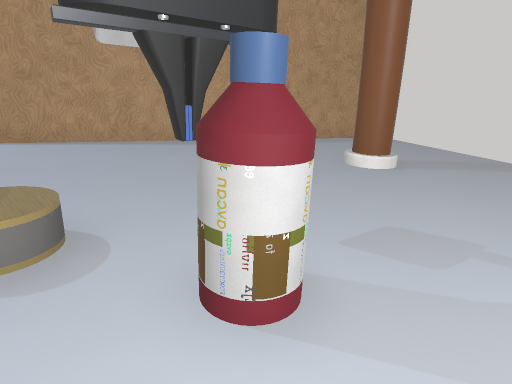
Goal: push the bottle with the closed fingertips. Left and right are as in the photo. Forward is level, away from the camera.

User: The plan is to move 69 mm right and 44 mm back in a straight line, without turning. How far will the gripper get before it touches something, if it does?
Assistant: About 12 mm
